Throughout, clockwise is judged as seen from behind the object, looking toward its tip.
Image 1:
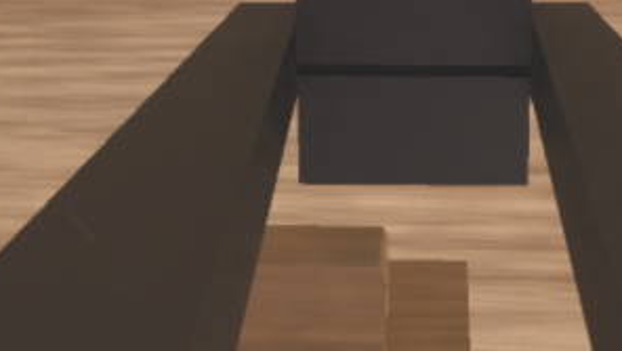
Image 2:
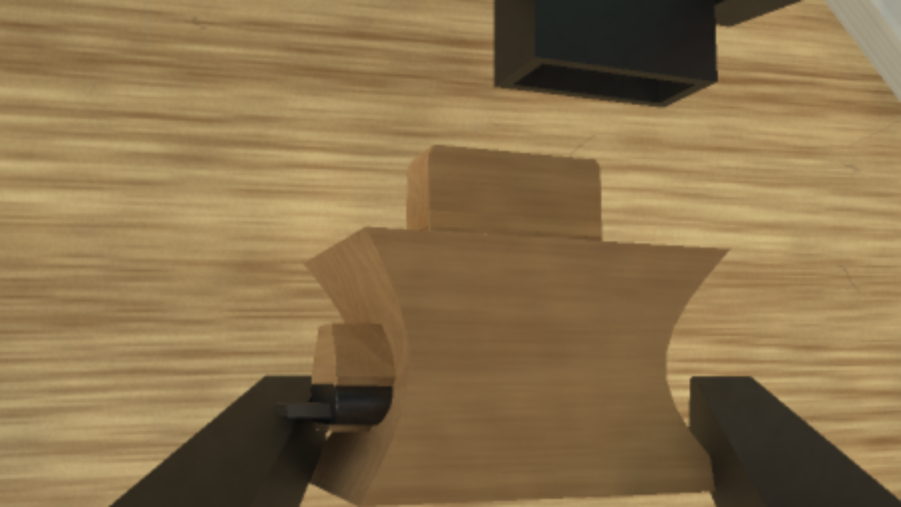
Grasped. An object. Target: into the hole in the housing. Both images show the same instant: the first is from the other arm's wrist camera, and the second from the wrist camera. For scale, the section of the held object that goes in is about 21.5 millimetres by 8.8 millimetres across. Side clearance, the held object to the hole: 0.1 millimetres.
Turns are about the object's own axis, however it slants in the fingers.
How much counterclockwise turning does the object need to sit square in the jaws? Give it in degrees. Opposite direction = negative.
23
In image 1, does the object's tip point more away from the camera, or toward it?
toward
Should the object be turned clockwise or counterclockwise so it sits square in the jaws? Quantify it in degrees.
counterclockwise, 23°
